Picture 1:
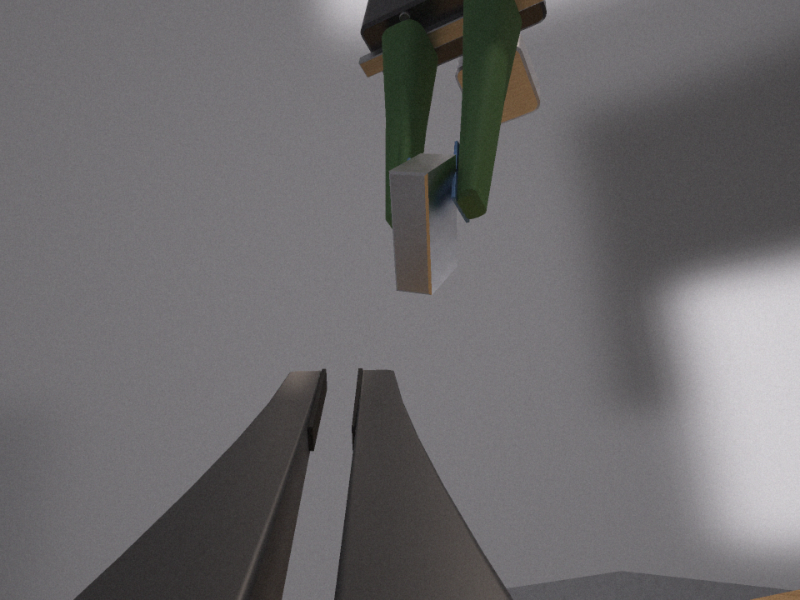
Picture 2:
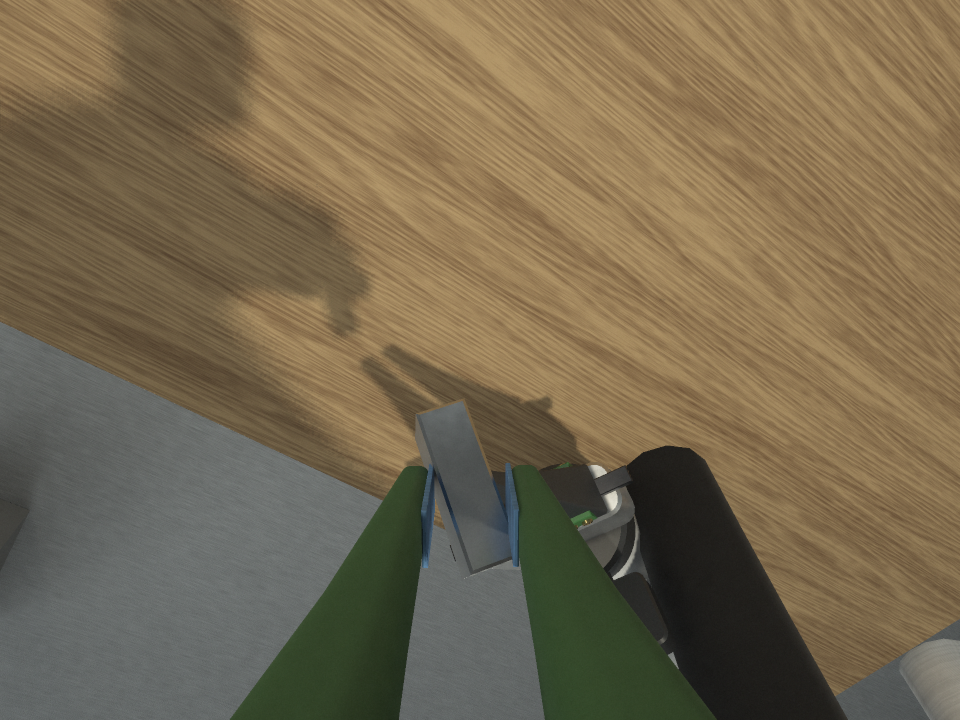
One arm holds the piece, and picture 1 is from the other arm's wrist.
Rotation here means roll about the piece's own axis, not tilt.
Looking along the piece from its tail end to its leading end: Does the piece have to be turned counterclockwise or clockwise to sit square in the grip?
Clockwise
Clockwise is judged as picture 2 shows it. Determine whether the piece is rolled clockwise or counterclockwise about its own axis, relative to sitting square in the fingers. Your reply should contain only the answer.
Counterclockwise
